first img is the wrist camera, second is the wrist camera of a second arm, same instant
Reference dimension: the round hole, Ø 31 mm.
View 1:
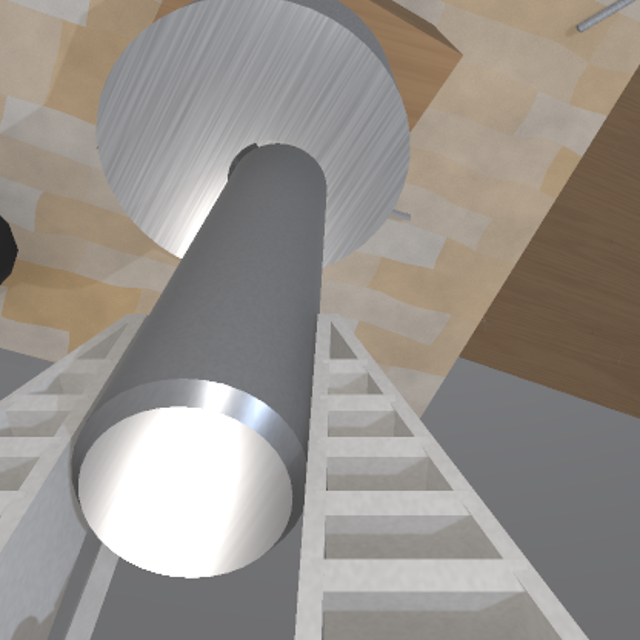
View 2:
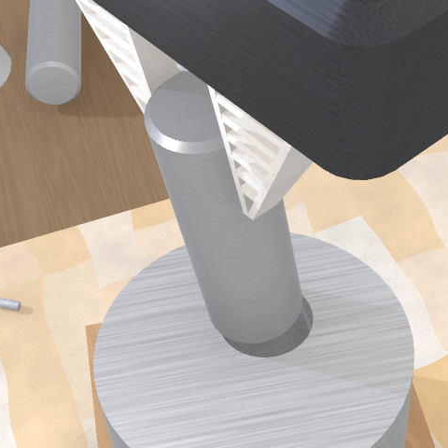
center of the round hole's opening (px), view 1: (273,181)
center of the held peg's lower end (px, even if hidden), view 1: (279,186)
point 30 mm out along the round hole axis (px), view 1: (258,238)
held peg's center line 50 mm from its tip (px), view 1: (250,282)
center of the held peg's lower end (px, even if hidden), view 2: (255,306)
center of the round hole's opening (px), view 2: (265,318)
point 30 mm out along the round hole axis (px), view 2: (261,258)
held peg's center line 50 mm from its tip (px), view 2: (230,209)
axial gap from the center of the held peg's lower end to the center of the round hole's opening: 5.5 mm
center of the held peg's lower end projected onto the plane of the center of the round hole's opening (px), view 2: (256,316)
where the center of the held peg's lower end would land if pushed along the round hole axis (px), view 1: (281,177)

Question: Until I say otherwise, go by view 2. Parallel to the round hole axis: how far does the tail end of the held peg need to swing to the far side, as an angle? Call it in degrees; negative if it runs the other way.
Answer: 4

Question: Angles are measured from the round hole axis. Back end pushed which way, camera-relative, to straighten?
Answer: Away from the camera.

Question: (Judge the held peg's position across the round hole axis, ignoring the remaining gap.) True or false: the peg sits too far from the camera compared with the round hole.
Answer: True

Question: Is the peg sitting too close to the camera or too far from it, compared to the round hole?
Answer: Too far

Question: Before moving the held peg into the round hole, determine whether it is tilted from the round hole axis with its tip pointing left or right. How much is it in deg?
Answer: right, 6°

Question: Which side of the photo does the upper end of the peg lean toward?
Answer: The left.
